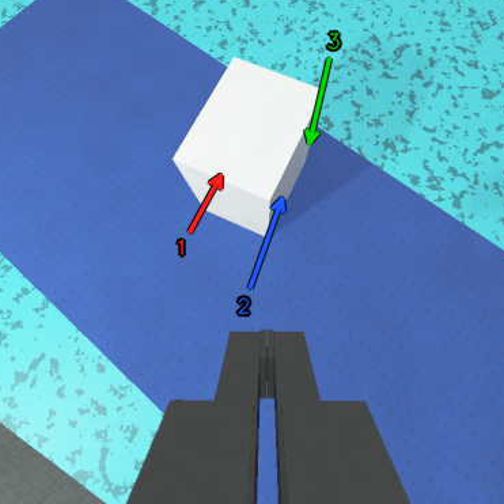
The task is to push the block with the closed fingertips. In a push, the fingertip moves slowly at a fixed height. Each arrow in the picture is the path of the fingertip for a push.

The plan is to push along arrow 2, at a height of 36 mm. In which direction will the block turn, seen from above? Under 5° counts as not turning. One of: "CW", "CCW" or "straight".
CCW
